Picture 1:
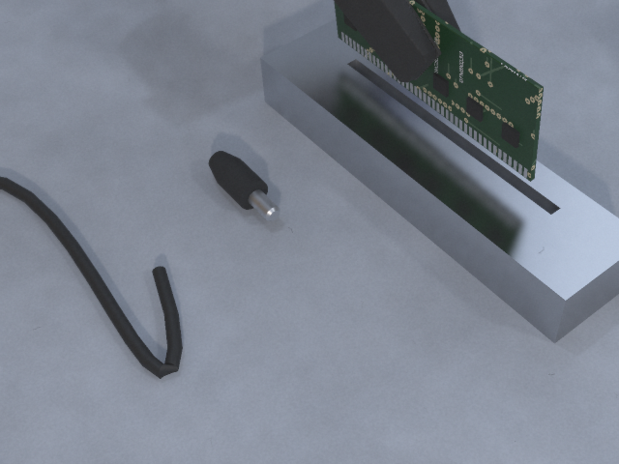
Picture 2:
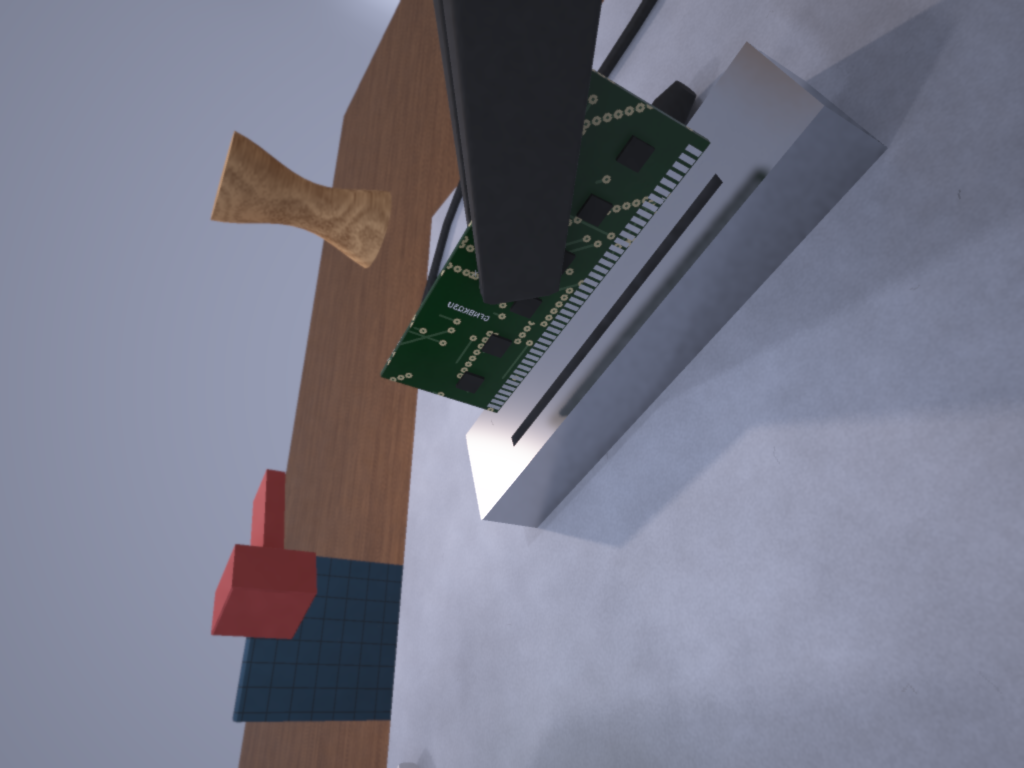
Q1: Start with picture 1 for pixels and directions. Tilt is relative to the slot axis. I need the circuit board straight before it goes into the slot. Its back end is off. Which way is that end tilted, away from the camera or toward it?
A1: Toward the camera.

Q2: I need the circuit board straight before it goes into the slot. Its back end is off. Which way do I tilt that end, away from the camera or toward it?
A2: Away from the camera.

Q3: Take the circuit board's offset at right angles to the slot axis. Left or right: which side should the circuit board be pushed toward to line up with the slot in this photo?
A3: right

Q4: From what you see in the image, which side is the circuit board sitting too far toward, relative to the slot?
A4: The left

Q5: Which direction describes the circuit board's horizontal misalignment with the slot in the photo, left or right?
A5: Left

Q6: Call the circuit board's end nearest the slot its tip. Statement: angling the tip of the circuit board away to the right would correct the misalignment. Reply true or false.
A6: false

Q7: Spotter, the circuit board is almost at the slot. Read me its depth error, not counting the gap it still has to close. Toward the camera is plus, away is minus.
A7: -3.2 mm

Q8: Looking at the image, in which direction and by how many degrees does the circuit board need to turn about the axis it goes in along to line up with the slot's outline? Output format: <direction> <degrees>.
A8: counterclockwise 2

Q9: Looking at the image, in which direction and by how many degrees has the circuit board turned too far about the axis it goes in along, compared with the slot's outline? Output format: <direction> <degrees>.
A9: clockwise 2

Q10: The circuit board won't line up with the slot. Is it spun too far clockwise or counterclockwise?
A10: It's spun 2° too far clockwise.
